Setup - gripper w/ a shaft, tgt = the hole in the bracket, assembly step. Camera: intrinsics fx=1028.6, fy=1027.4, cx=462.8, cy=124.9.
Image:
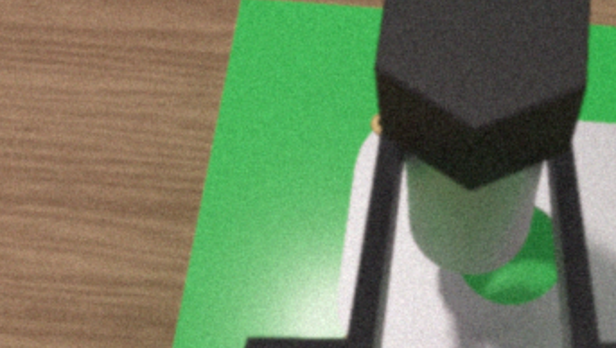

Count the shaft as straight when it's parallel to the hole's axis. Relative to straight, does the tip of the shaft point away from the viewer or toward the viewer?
toward
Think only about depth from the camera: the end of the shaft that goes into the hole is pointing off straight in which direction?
Toward the camera
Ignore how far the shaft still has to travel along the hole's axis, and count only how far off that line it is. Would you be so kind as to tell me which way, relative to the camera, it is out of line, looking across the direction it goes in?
Toward the camera
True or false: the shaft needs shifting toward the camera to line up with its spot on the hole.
False
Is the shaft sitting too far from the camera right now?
No
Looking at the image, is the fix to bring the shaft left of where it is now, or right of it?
The fix is to bring it right.
